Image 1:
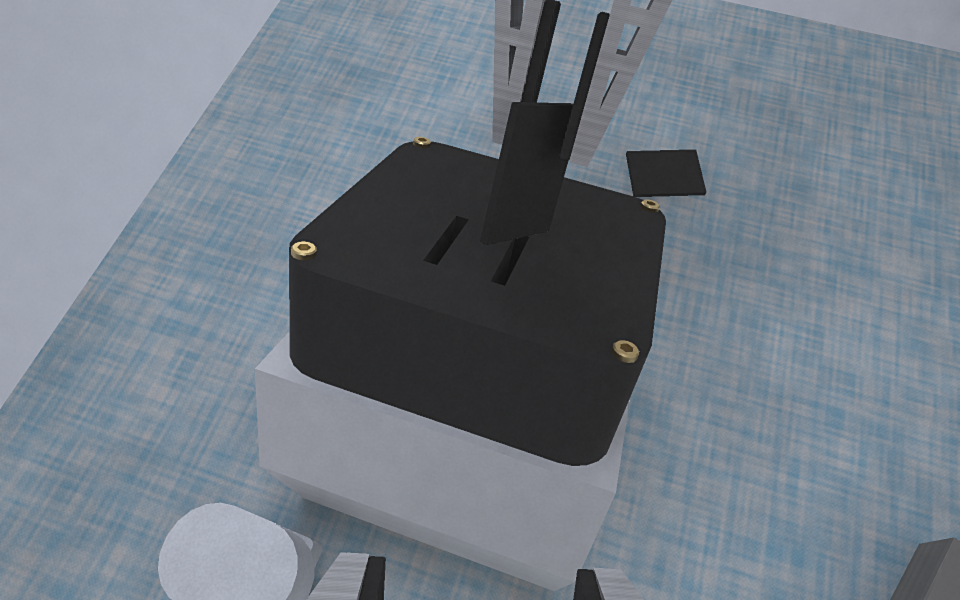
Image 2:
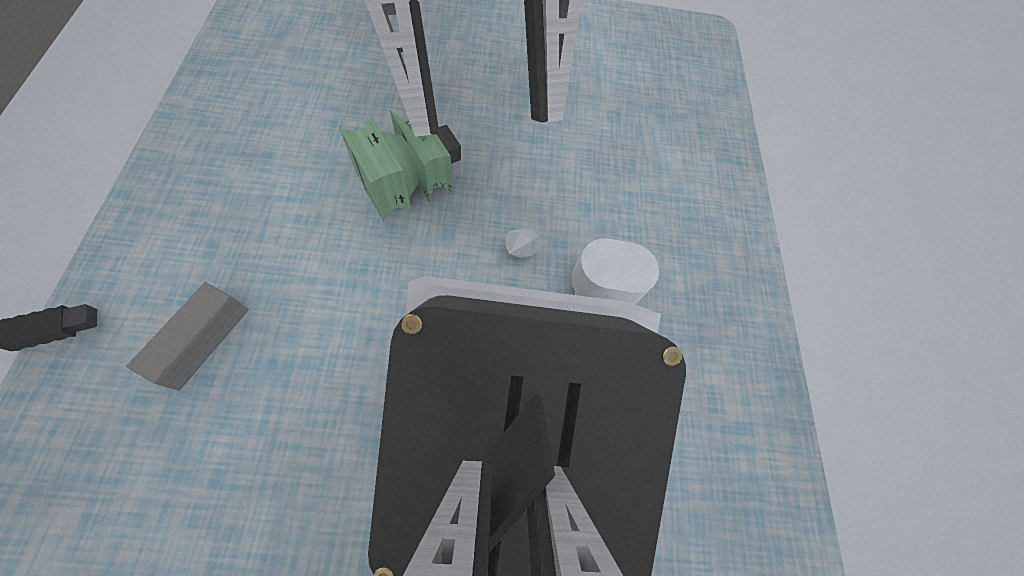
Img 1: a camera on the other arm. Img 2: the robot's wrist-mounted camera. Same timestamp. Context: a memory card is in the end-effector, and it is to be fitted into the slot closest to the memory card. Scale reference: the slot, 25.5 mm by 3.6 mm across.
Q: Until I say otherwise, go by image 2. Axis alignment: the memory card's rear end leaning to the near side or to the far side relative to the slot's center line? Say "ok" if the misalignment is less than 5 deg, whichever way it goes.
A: far side
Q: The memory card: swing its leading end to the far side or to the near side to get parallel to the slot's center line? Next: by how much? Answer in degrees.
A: far side, 9 deg
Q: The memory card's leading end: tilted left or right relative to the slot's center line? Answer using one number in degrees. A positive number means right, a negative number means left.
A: 2
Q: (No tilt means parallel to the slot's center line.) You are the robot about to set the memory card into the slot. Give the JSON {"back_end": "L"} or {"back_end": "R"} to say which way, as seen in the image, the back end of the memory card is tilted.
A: {"back_end": "L"}
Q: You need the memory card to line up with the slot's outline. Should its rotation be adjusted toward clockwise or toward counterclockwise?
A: It should be adjusted toward counterclockwise.
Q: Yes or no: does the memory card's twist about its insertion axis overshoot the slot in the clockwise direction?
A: Yes
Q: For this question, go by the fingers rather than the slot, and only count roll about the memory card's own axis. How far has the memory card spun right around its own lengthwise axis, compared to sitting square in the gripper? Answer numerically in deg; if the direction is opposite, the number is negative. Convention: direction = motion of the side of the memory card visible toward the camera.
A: 31
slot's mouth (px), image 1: (511, 257)
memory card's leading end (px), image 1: (516, 236)
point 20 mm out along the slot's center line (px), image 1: (527, 184)
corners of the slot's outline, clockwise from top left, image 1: (516, 233), (529, 237), (505, 285), (490, 281)
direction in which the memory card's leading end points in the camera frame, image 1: [-0.21, 0.87, 0.45]
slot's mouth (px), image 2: (511, 418)
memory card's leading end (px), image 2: (512, 427)
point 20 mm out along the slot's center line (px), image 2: (514, 451)
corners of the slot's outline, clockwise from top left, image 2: (511, 375), (523, 376), (512, 461), (499, 460)
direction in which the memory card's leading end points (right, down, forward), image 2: [-0.01, -0.25, 0.97]
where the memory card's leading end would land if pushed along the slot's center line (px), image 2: (511, 418)
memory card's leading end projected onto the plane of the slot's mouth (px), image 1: (511, 258)
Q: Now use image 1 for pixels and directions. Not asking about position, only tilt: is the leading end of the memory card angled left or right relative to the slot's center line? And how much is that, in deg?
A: left, 1 deg
